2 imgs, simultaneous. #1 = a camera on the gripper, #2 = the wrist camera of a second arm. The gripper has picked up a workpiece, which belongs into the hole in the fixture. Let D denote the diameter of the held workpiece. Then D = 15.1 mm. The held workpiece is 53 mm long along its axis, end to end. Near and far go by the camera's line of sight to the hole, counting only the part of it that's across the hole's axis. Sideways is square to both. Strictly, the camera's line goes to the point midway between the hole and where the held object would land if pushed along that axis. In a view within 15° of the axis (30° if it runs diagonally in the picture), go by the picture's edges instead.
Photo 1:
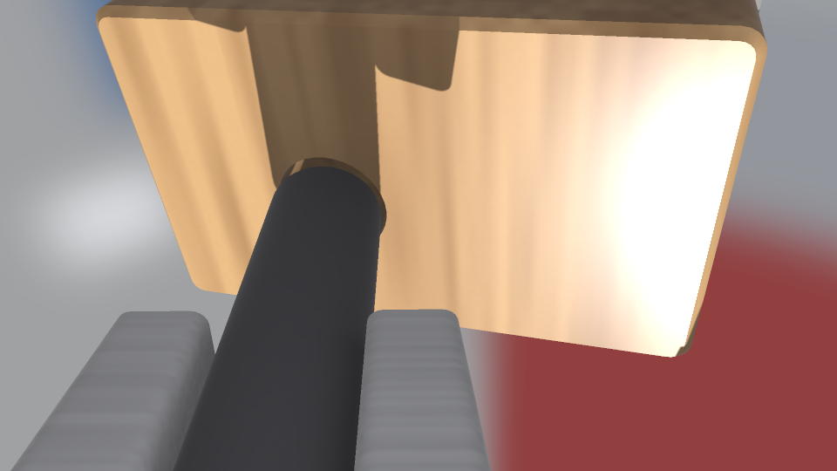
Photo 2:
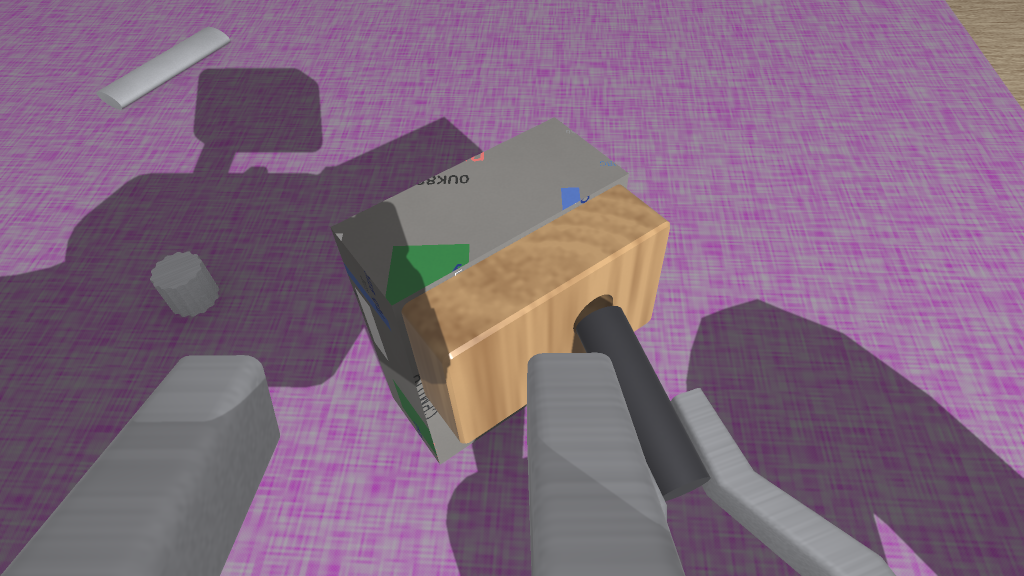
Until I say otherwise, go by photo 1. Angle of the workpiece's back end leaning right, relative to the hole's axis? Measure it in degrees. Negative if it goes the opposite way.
9
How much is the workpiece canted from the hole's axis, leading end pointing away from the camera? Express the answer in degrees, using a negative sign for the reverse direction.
16
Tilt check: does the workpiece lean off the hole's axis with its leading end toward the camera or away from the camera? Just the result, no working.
away
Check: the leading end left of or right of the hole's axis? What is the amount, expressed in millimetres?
0.0 mm
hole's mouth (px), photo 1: [332, 205]
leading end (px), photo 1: [325, 216]
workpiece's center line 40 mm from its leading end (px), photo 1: [277, 440]
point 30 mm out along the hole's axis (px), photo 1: [236, 370]
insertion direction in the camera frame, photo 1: [0.26, -0.63, 0.74]
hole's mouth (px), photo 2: [593, 314]
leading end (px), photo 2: [599, 320]
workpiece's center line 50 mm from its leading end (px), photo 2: [678, 479]
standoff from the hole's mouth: 2.7 mm
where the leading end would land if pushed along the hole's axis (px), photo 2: [593, 314]
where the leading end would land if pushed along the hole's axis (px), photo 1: [332, 205]
